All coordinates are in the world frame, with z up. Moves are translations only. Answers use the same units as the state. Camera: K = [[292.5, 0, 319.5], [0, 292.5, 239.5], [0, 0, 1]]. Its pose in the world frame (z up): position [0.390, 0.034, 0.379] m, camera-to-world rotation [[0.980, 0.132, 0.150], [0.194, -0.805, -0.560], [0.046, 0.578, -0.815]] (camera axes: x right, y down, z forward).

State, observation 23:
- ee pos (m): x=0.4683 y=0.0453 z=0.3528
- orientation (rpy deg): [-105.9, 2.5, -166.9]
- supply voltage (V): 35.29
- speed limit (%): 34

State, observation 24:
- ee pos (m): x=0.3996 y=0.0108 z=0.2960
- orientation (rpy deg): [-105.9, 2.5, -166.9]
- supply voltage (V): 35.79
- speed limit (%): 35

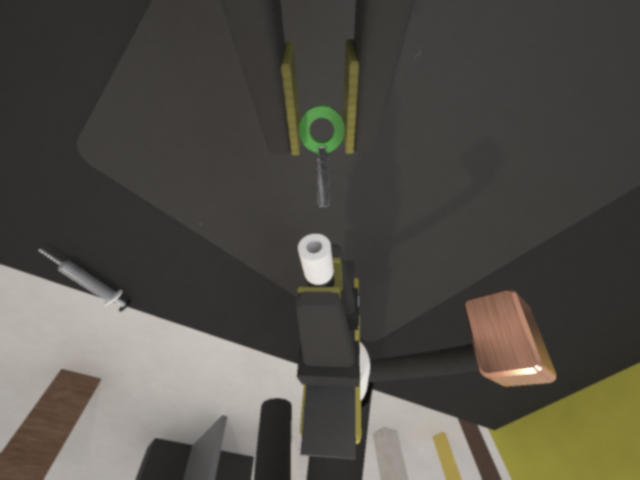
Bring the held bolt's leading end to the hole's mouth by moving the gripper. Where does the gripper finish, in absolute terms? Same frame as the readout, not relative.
x=0.3974 y=0.0033 z=0.3094
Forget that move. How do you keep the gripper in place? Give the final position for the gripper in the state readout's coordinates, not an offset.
x=0.3996 y=0.0108 z=0.2960
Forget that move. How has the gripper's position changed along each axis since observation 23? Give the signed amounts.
x=-0.0687 y=-0.0345 z=-0.0568
